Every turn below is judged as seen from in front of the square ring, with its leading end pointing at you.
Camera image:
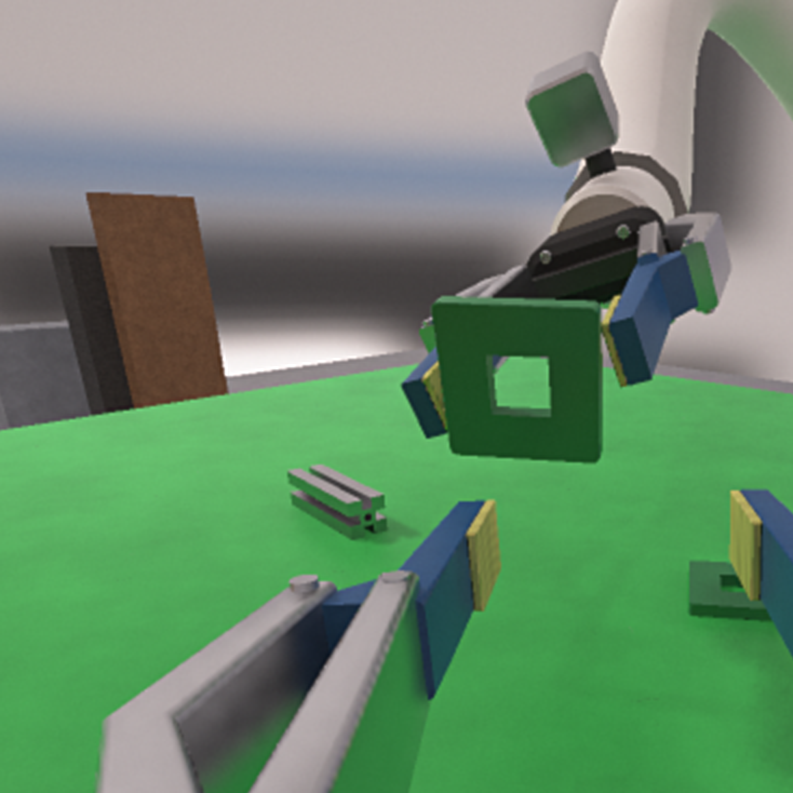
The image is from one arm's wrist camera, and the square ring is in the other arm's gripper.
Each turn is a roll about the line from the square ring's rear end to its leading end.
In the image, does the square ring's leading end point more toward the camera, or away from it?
toward
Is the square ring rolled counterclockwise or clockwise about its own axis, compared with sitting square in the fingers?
clockwise
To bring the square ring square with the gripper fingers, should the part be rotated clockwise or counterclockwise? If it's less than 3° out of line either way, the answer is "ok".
counterclockwise
